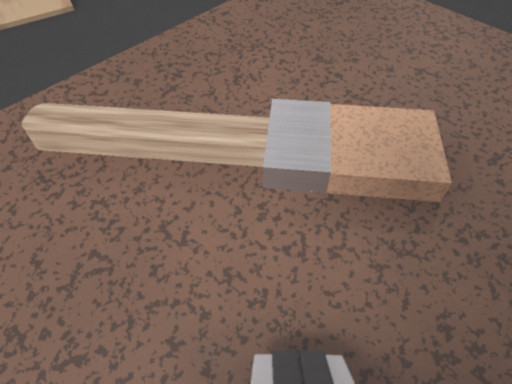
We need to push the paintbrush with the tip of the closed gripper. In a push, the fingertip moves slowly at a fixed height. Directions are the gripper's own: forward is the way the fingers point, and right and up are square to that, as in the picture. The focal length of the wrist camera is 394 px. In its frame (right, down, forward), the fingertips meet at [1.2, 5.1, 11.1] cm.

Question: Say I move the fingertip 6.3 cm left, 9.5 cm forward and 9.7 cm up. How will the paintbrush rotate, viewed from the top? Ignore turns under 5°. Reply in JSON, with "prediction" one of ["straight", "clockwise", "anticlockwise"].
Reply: {"prediction": "clockwise"}
